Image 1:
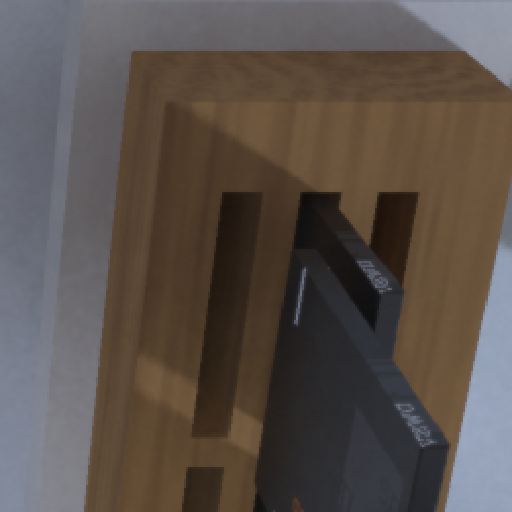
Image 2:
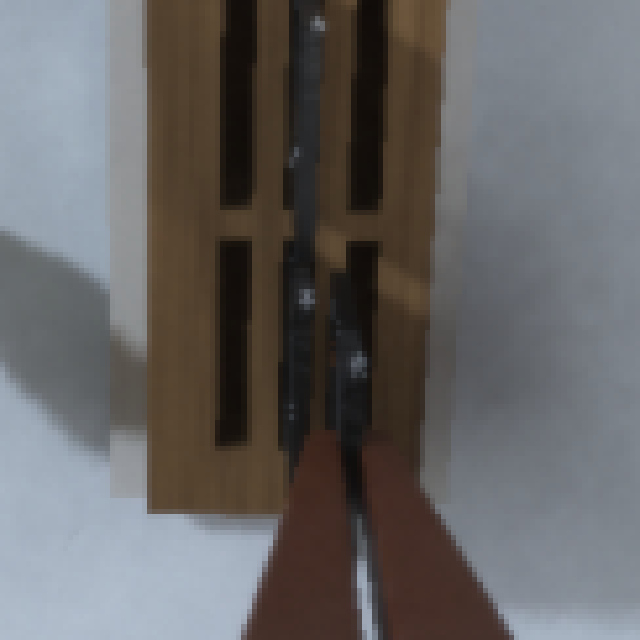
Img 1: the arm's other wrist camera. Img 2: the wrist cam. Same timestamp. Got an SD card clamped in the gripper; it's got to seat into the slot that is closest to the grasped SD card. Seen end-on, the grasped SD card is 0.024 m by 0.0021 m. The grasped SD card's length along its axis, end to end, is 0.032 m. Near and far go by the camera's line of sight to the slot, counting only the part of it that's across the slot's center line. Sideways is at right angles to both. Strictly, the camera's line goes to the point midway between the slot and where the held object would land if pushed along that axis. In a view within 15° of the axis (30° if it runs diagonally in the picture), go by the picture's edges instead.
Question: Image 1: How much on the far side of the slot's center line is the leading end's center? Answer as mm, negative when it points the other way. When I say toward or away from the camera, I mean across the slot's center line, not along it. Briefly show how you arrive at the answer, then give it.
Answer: Image 1: leading end at (283, 368), slot at (225, 318)
Image 2: leading end at (336, 373), slot at (358, 348)
Let g be the gap along the axis, d the offset away from image 1's camera, and s the offset to the right in image 1
s ≈ 2.1 mm
In image 1 it looks 6.3 mm out along the axis: 0.51 g + 0.86 d - 0.01 s = 6.3
In image 2 it looks 2.4 mm out along the axis: 0.38 g - 0.85 d + 0.38 s = 2.4
Solving: g = 8.9 mm, d = 2.1 mm
Answer: 2.1

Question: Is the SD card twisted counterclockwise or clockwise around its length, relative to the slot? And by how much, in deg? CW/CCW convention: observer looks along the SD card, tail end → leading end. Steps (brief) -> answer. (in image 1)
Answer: Across its leading end, its midline runs from (271, 368) to (295, 368)
Matched to the slot, that would run from (271, 368) to (295, 368)
So it's rolled about 0°
Answer: 0 degrees

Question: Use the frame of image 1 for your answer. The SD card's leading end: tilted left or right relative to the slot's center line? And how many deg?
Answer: right, 1 degree

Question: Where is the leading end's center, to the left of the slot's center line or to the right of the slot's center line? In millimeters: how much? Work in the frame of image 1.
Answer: right, 2.1 mm
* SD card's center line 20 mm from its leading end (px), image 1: (355, 493)
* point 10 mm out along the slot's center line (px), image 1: (255, 368)
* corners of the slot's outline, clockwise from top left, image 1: (222, 191), (263, 191), (229, 437), (190, 437)
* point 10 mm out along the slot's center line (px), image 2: (362, 382)
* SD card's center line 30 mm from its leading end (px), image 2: (349, 484)
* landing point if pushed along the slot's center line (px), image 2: (333, 343)
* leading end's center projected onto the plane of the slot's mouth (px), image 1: (255, 323)

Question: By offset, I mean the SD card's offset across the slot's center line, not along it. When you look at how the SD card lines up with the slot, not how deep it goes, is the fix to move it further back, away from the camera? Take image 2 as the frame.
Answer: Yes

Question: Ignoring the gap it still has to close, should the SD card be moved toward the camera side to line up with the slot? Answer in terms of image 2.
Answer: No
